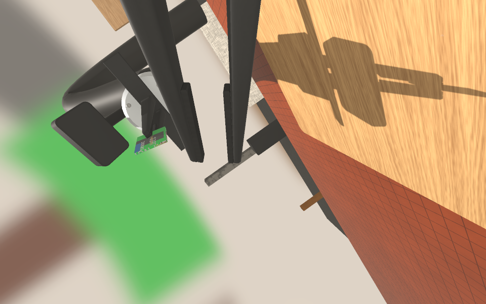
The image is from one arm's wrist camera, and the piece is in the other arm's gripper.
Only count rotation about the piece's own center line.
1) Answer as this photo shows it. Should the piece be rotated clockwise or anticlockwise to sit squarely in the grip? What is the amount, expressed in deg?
anticlockwise, 14°
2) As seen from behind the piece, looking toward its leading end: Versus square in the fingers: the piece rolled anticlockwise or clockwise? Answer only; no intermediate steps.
anticlockwise
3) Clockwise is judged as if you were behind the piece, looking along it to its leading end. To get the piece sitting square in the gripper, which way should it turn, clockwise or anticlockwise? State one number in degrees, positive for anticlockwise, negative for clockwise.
-14
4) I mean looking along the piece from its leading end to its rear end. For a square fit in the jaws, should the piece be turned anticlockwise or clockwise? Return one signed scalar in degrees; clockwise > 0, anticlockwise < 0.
-14
